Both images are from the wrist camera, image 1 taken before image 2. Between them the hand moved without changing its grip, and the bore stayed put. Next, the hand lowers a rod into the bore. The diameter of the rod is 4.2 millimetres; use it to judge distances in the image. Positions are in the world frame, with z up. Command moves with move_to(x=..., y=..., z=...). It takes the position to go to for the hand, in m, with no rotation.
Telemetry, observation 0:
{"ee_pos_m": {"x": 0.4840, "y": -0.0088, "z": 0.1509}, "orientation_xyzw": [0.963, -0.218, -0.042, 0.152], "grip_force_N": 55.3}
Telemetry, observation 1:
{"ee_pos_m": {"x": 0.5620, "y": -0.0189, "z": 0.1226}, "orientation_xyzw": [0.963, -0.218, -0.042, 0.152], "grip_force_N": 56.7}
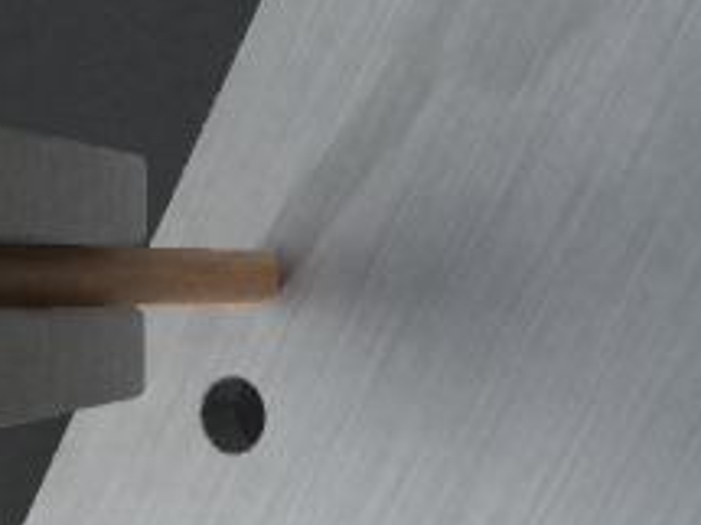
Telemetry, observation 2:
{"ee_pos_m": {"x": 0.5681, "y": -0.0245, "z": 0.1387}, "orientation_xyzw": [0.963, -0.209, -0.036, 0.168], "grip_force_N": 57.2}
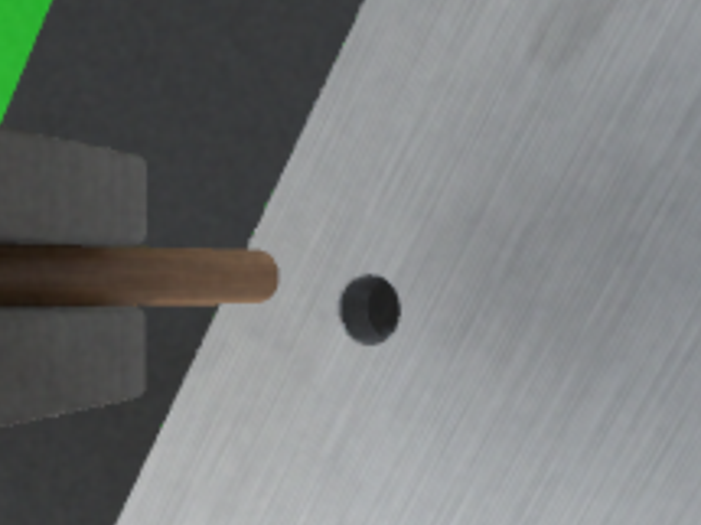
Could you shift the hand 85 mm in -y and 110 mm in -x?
move_to(x=0.4581, y=-0.1095, z=0.1387)
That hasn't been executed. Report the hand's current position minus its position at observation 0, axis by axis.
{"x": 0.0841, "y": -0.0157, "z": -0.0122}
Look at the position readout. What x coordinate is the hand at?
0.5681
